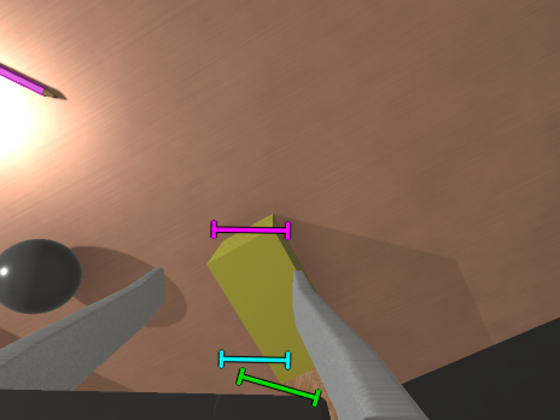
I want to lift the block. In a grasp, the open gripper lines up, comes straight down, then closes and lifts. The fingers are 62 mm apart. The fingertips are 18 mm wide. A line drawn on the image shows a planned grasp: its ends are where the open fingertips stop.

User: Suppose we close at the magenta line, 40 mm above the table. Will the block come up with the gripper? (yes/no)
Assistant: no
